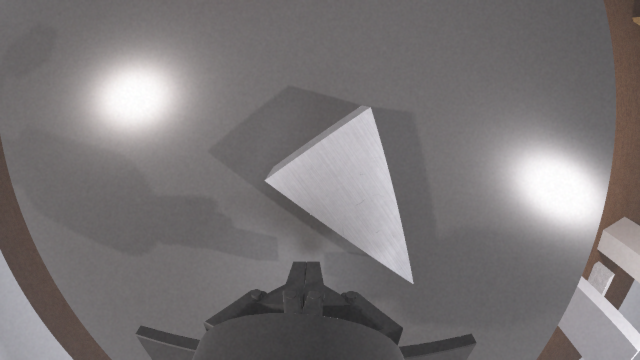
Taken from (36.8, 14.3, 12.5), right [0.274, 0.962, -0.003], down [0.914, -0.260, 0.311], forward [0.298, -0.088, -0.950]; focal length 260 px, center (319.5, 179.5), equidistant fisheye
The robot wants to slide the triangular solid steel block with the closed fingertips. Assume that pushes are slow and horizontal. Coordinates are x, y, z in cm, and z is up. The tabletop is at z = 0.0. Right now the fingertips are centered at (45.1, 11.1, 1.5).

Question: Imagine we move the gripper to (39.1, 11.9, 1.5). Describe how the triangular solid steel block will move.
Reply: It slides, and turns clockwise by about 25° (seen from above).

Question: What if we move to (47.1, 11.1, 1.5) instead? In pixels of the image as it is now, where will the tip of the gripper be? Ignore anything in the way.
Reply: (317, 299)

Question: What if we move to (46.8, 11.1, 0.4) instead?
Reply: (316, 282)

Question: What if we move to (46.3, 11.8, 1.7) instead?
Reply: (325, 288)

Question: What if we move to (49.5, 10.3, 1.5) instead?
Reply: (314, 326)
